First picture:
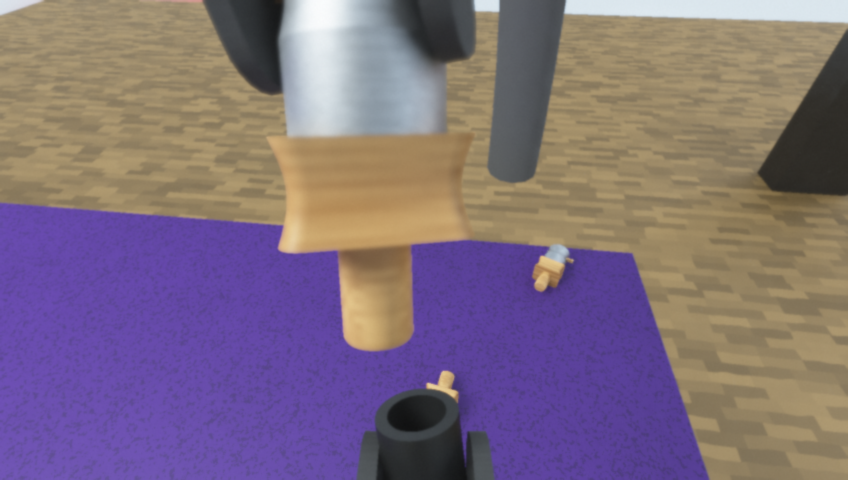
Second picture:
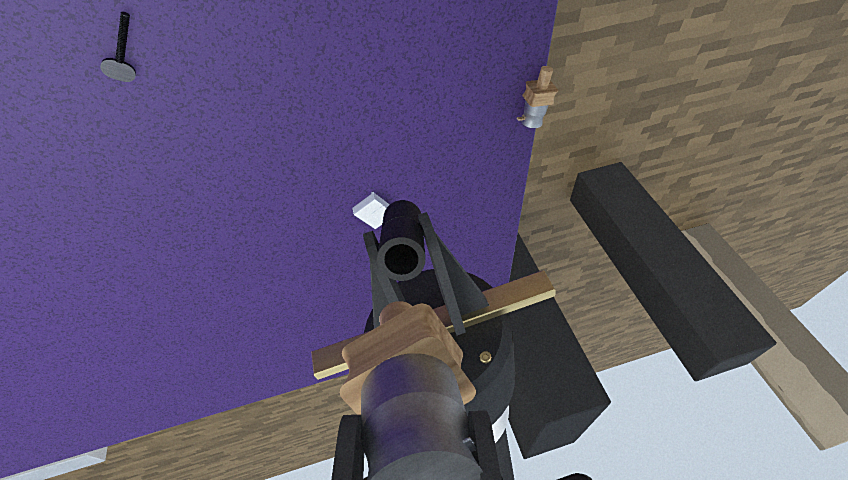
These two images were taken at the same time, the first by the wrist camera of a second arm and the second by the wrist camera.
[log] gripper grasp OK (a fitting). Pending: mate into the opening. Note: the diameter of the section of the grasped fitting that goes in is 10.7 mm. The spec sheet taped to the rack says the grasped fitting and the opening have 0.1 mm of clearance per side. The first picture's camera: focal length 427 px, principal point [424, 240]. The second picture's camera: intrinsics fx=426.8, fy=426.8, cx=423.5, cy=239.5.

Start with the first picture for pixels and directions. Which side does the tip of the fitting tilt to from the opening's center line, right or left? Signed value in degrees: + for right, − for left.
-6

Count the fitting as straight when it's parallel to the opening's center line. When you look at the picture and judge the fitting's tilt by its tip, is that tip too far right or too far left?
The tip is too far left.

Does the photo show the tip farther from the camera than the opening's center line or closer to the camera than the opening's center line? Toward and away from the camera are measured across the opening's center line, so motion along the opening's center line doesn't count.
closer

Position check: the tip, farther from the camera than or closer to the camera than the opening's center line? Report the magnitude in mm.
closer, 7.3 mm

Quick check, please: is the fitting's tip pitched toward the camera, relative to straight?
No

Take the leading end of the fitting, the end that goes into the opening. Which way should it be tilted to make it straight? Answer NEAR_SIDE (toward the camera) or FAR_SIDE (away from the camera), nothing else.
NEAR_SIDE
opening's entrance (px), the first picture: [416, 412]
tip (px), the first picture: [379, 334]
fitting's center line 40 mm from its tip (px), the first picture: [365, 58]
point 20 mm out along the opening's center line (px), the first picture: [402, 310]
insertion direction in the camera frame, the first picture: [0.12, 0.97, 0.22]
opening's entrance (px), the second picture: [401, 259]
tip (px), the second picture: [398, 316]
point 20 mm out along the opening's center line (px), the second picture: [400, 291]
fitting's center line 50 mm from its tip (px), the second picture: [421, 471]
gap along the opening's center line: 19.5 mm
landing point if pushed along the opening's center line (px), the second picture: [399, 282]
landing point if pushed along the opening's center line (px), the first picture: [396, 443]
